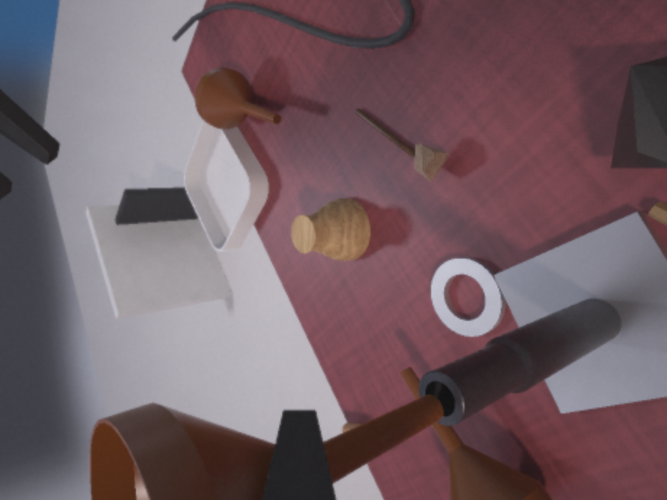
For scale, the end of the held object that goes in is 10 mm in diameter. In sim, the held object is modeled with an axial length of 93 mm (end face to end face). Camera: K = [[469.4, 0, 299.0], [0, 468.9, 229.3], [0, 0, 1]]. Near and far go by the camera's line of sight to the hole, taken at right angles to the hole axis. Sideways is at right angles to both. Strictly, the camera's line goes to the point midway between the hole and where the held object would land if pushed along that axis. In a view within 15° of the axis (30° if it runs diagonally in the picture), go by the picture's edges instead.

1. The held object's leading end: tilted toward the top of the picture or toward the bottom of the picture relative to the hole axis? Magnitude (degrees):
0°
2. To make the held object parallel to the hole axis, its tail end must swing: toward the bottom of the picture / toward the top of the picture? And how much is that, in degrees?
0°
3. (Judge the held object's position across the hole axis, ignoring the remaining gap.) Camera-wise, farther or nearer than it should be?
Farther
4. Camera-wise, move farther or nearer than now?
Nearer
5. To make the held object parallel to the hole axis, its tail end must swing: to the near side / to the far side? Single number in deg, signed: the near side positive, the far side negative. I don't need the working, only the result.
1
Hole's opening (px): (439, 398)
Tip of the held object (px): (432, 407)
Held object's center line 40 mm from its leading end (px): (336, 458)
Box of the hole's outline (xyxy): [425, 380, 455, 416]
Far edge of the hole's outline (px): (428, 404)
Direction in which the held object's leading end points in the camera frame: [0.79, -0.09, 0.61]
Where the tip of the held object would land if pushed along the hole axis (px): (438, 404)
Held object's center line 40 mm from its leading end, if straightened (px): (336, 456)
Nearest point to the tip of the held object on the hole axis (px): (433, 401)
